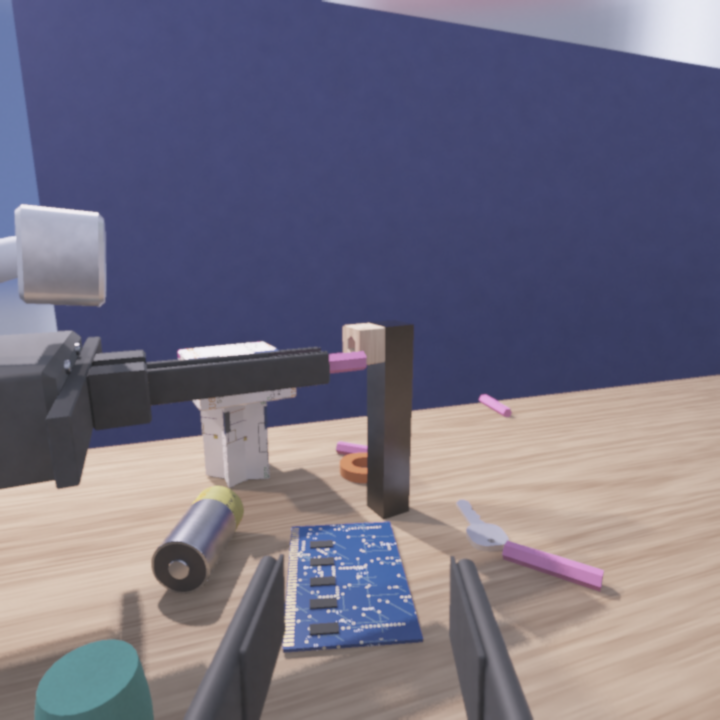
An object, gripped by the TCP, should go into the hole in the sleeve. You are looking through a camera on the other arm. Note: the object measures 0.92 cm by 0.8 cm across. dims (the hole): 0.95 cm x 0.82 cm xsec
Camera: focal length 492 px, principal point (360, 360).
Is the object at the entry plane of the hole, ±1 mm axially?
yes
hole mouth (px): (351, 345)
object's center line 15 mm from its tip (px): (334, 363)

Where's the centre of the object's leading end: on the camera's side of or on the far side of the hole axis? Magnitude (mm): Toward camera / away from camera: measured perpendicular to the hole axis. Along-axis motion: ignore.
camera's side, 11 mm

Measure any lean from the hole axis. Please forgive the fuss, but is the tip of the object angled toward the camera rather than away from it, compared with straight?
Yes

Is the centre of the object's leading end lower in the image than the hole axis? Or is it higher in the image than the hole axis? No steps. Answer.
lower

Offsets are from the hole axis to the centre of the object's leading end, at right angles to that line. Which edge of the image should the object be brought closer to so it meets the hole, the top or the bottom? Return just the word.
top
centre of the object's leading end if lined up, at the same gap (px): (350, 345)
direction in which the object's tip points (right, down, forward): [0.91, -0.10, 0.40]
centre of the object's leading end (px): (363, 360)

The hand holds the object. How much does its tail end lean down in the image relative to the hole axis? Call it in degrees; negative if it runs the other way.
-1.1
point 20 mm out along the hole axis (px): (315, 349)
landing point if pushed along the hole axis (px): (364, 360)
